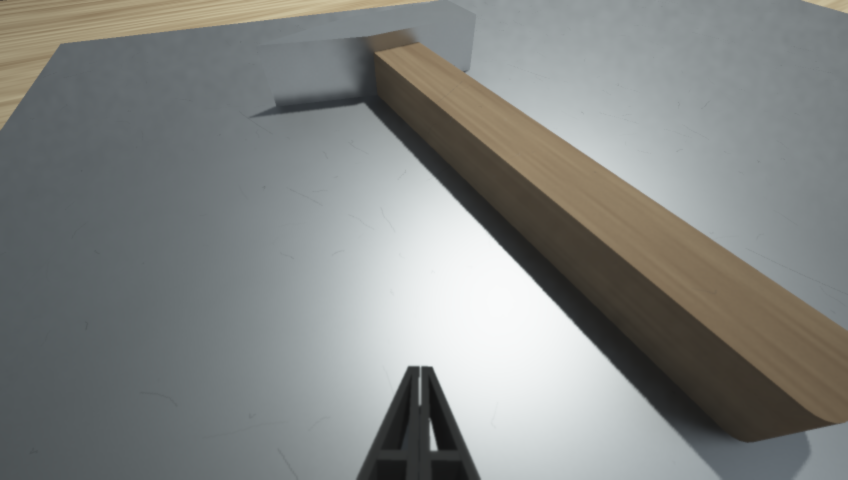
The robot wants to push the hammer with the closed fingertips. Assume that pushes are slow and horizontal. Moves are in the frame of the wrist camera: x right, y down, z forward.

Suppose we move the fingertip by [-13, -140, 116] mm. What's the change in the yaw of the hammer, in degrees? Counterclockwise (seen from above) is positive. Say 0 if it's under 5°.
13

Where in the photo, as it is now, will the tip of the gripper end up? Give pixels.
[400, 56]
